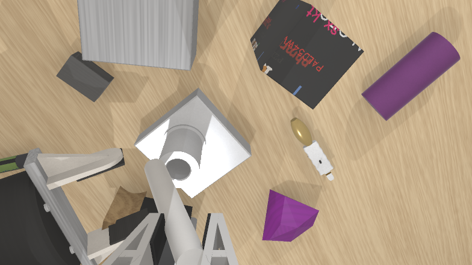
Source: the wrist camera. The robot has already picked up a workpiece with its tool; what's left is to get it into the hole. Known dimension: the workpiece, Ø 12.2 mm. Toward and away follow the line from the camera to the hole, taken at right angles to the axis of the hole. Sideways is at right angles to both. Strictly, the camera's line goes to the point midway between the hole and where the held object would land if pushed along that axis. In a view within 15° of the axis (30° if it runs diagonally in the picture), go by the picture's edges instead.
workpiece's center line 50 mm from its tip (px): (172, 213)
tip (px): (154, 167)
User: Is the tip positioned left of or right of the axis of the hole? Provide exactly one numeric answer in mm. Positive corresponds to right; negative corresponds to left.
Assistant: -13
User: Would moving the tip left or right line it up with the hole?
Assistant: right
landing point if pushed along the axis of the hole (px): (156, 162)
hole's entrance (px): (177, 170)
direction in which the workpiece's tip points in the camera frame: [-0.42, -0.36, 0.83]
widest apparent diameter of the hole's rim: 25 px
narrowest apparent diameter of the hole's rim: 21 px
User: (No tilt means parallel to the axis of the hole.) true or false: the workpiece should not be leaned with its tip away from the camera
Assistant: true
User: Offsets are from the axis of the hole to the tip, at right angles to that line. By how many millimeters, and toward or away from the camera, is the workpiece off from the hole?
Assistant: 1 mm toward the camera.
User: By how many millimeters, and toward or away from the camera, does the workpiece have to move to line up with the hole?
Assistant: 1 mm away from the camera.
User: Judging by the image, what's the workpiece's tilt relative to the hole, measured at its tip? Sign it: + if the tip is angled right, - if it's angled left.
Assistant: -18°
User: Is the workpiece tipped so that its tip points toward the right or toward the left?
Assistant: Its tip points toward the left.
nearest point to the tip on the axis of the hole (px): (176, 175)
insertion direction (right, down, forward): [-0.08, -0.43, 0.90]
